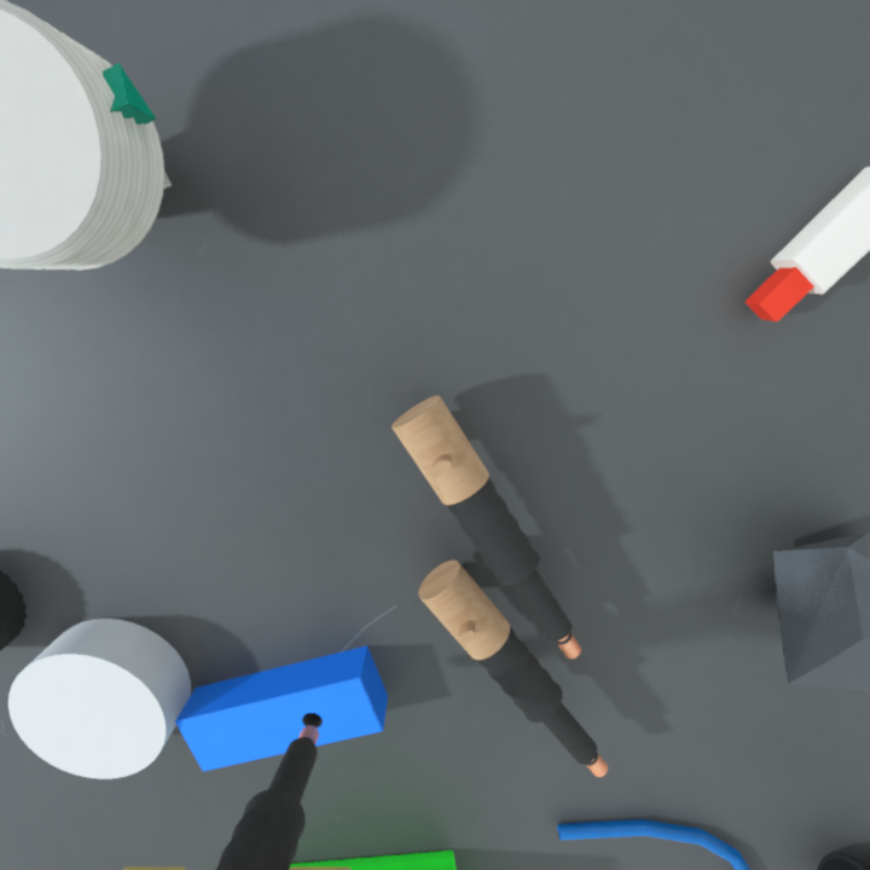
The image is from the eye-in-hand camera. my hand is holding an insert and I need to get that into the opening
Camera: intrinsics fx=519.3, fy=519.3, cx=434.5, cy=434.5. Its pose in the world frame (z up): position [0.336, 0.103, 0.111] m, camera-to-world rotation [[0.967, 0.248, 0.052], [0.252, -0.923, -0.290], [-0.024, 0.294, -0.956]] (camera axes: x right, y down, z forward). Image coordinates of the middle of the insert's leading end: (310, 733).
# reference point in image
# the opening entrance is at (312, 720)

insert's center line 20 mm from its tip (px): (283, 796)
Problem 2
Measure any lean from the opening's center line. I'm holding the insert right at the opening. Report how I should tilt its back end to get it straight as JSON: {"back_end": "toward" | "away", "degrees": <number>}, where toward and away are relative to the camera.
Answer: {"back_end": "away", "degrees": 17}
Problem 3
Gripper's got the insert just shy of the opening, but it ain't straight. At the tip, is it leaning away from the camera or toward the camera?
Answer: Away
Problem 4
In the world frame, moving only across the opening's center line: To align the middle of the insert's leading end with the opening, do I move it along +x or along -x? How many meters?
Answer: 0.0007 m -x
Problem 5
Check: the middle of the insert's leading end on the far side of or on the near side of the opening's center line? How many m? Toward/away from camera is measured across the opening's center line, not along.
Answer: 0.0075 m to the near side
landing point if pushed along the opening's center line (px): (321, 697)
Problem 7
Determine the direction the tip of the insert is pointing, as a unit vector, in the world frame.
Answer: [0.05, -0.29, -0.96]
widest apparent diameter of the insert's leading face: 18 px
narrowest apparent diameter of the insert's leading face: 18 px
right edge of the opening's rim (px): (321, 723)
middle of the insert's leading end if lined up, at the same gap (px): (300, 758)
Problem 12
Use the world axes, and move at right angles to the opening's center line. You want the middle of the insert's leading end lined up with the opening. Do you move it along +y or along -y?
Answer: -y
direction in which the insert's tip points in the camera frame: [0.00, 0.00, 1.00]
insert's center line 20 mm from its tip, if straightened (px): (282, 825)
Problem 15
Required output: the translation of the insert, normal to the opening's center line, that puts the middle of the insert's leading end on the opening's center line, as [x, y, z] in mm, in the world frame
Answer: [-0.7, -7.5, 0.0]
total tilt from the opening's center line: 17 degrees
